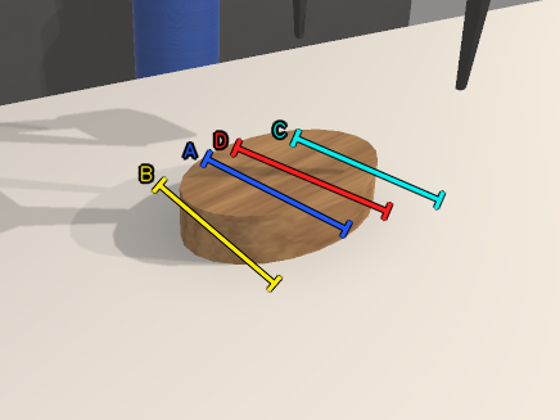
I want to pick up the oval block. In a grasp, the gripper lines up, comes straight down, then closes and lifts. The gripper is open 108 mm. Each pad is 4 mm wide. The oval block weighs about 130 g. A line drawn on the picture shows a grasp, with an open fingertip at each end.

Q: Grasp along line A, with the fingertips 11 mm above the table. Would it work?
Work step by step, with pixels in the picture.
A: Open fingertips: (206, 158) and (346, 229)
Way in: clear.
The fingers overlap it by 16 mm from their tips.
Width at the pads: 81 mm
Once gripped, the pads press on it head-on.
Weight: about 130 g
Center of mass: (281, 190), 2 mm horizontally from the middle of where it's gripped
The pads can hold that.
Answer: Yes.
